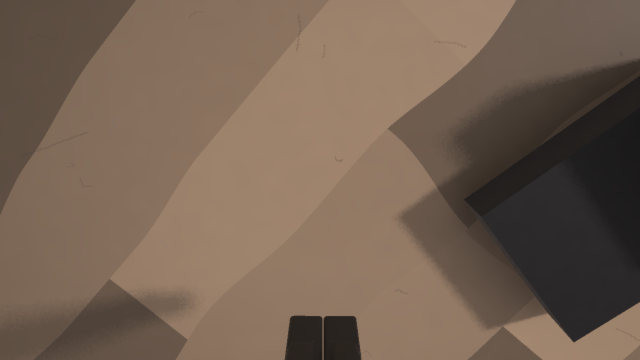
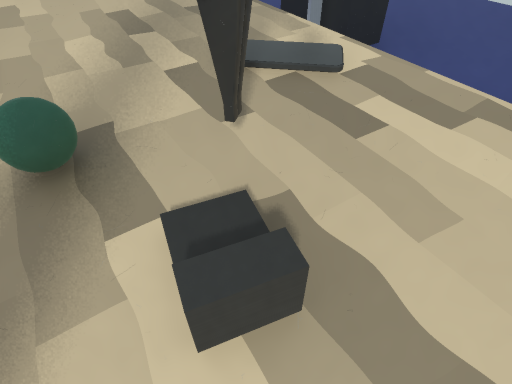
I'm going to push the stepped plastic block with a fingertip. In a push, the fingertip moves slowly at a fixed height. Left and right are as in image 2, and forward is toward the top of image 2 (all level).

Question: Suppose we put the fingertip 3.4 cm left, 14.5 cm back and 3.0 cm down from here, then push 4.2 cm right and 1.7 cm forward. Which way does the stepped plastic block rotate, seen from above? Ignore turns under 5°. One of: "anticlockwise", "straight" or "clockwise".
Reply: anticlockwise
